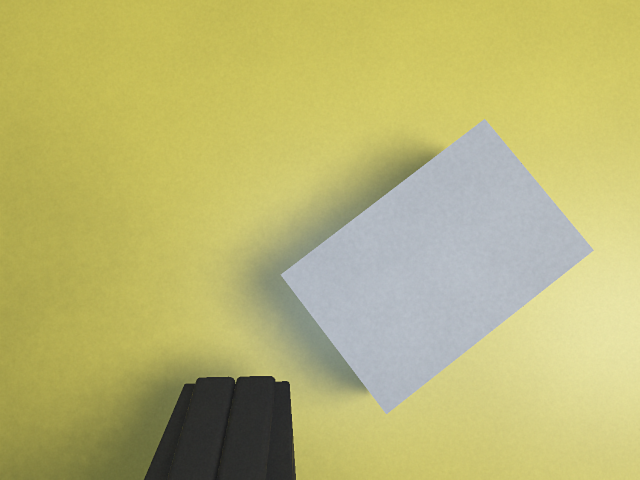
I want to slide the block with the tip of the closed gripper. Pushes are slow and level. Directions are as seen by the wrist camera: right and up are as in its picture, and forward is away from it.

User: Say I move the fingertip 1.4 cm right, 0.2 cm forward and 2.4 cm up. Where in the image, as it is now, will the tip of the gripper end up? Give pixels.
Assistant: (326, 293)

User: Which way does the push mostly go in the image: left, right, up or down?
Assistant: up

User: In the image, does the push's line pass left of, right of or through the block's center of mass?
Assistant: Left of it

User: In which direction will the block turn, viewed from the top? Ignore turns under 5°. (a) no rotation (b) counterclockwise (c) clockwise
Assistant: c

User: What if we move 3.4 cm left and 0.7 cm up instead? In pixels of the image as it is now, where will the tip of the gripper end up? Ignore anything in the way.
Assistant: (36, 396)
